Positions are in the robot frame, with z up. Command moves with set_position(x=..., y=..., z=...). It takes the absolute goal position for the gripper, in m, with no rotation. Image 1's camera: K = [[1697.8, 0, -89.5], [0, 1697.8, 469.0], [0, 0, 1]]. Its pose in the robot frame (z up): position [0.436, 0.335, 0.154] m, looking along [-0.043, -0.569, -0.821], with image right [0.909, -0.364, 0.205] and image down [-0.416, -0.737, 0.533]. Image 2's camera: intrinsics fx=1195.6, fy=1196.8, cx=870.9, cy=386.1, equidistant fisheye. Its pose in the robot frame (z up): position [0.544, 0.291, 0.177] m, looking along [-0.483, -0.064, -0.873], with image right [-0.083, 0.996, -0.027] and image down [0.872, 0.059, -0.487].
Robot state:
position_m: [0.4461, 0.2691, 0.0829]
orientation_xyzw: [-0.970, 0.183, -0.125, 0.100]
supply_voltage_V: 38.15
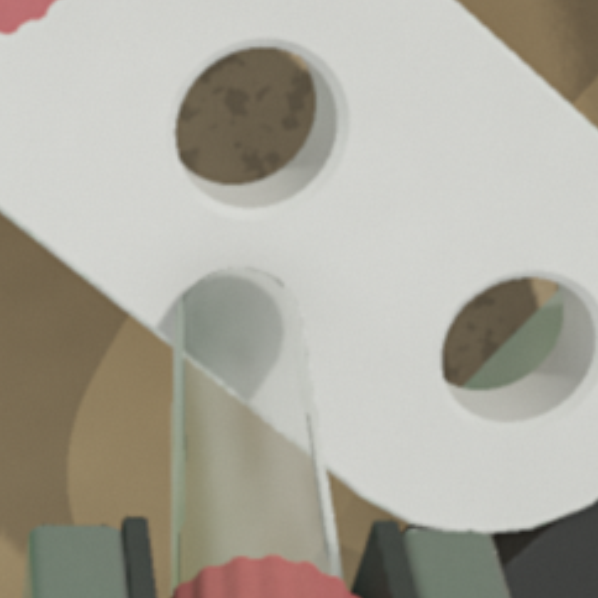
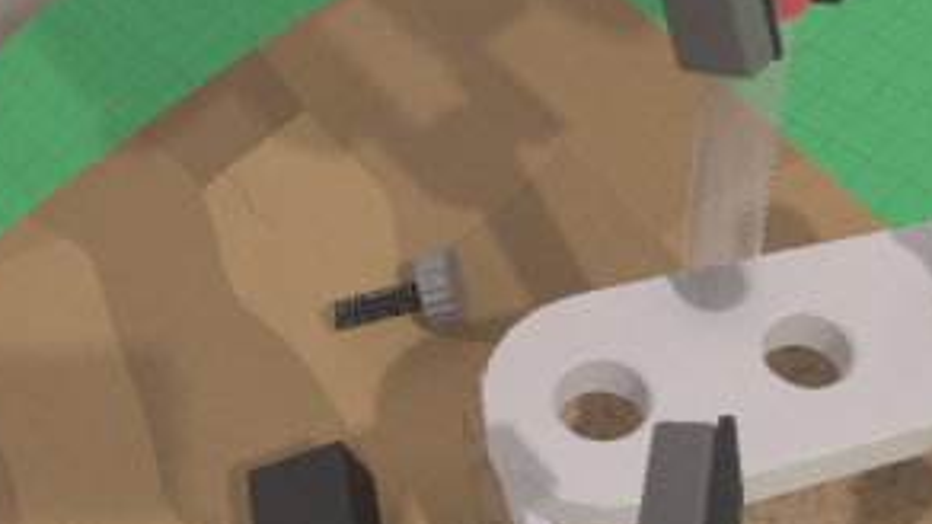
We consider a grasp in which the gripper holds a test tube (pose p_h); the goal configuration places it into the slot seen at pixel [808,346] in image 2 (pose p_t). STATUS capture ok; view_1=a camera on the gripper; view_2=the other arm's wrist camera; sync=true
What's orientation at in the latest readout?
[-0.970, 0.183, -0.125, 0.100]

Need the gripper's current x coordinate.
0.4461

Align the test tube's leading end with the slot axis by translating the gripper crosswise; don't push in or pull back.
set_position(x=0.4524, y=0.2820, z=0.0807)
